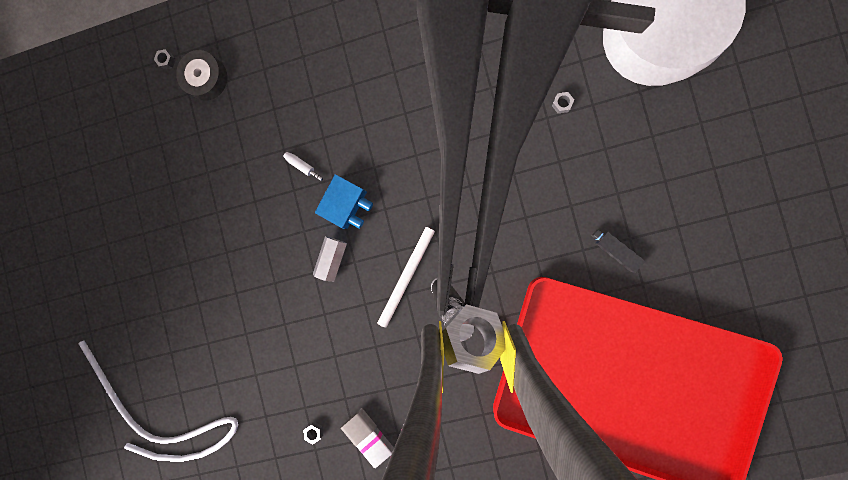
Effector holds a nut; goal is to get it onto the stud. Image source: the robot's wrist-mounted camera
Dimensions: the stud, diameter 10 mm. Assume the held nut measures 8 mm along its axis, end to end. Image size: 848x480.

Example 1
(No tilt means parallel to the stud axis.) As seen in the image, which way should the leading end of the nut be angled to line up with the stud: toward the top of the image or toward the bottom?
top
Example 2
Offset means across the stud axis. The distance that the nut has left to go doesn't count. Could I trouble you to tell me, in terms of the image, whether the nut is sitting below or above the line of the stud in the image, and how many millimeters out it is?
Below, 1.5 mm
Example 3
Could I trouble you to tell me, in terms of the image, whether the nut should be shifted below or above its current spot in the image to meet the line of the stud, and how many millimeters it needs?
Above, 1.5 mm
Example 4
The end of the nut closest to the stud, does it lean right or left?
It leans left.
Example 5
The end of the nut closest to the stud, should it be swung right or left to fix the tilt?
It should be swung right.
